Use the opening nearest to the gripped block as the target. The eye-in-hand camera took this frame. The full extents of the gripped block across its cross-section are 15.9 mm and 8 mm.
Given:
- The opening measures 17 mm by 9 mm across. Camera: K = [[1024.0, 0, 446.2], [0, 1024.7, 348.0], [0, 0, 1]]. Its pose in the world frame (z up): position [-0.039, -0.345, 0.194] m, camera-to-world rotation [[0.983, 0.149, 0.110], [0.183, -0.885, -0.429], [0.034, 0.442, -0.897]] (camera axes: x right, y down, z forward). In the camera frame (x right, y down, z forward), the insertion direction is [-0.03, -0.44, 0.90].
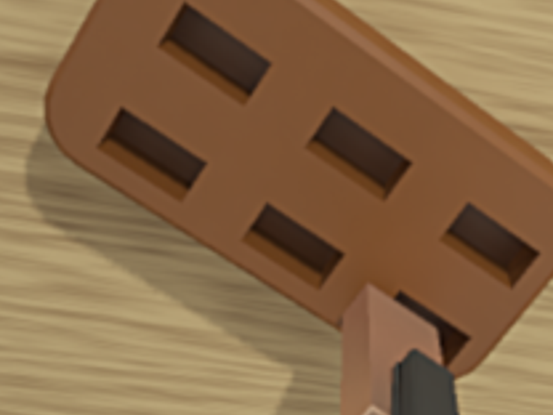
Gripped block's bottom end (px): x=389, y=321
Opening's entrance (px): x=422, y=331
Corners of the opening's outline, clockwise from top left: x=400, y=289, x=472, y=337, x=444, y=371, x=372, y=325
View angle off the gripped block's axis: 25.2°
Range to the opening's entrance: 19.6 cm
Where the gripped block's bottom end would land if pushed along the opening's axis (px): x=389, y=317
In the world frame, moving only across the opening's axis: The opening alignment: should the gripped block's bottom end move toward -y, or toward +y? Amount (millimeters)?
1.9 mm -y
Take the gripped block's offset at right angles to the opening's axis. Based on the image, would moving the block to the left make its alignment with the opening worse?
Yes
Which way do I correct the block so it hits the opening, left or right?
right
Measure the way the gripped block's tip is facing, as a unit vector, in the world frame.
[-0.05, 0.00, -1.00]
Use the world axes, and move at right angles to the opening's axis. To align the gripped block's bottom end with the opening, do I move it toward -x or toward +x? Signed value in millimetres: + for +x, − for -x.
+6.6
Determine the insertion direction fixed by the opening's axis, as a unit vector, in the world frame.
[0.00, 0.00, -1.00]
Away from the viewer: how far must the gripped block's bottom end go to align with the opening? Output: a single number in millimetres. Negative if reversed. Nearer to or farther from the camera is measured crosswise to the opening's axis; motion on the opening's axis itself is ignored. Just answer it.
+2.9
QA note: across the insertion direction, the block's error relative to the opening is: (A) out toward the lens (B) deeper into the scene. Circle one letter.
A
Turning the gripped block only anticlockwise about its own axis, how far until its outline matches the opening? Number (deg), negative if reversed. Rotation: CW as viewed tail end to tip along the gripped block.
+1.5
